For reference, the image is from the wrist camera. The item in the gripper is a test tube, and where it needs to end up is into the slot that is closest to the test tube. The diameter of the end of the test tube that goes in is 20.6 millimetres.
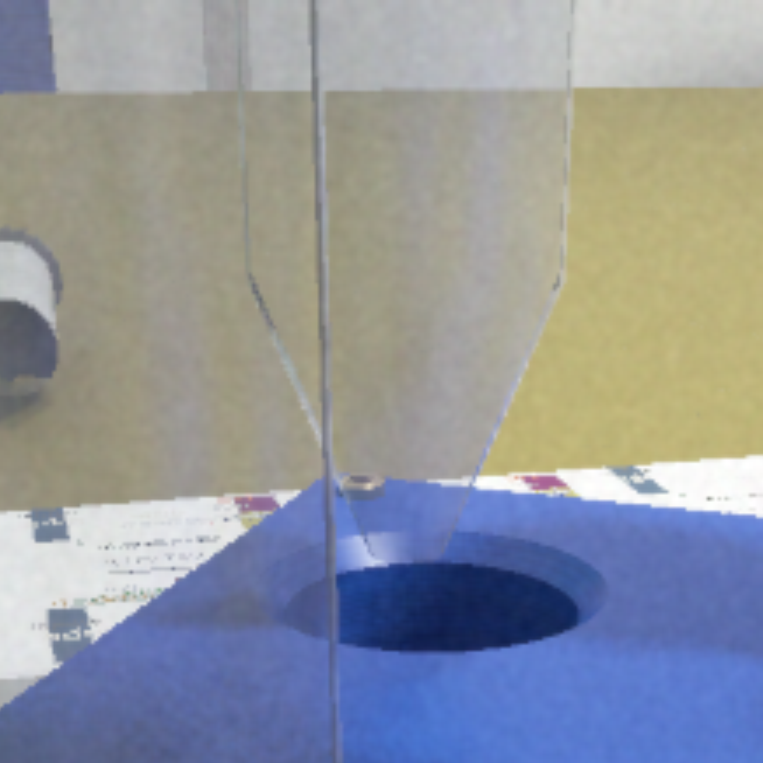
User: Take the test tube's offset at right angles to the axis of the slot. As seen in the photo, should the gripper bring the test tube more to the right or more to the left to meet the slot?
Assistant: It should bring it more to the right.

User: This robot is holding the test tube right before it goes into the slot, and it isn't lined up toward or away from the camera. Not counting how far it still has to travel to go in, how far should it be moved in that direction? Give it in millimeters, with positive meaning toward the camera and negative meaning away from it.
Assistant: -5.5 mm

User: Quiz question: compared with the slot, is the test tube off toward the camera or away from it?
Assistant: Toward it

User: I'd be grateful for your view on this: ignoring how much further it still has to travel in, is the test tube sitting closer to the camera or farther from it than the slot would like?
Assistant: closer
